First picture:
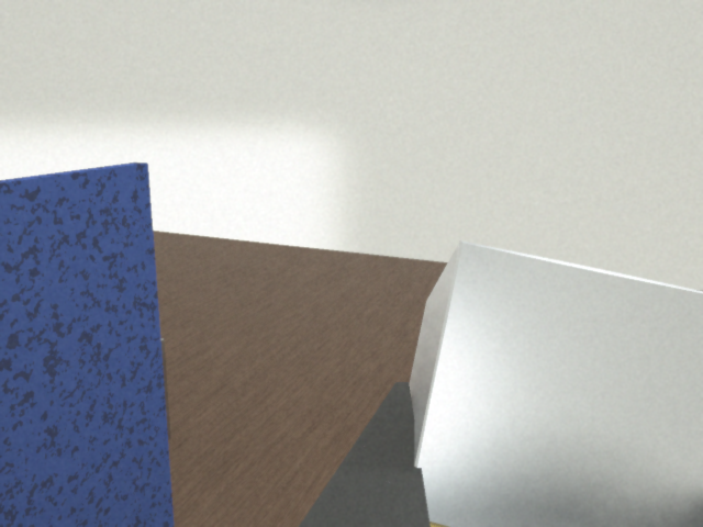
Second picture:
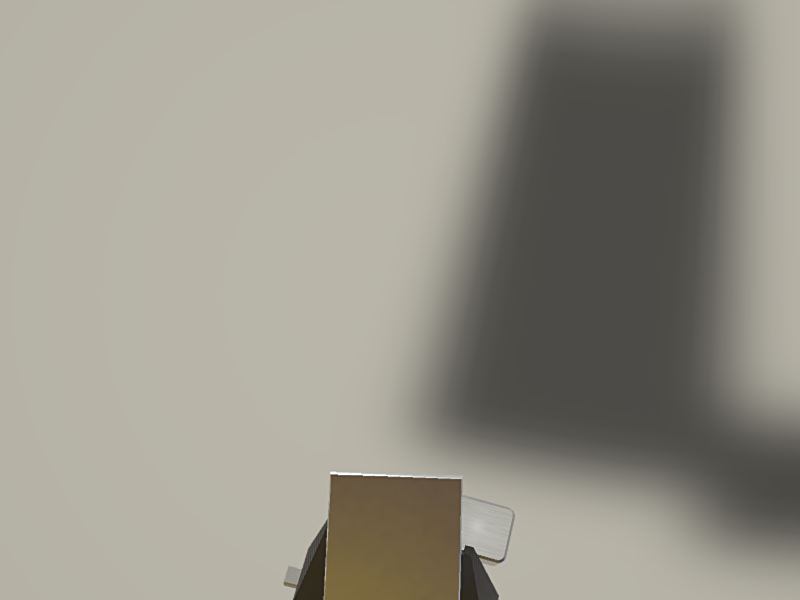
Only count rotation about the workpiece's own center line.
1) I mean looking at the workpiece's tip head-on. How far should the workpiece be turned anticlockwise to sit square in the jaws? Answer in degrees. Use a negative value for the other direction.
-11
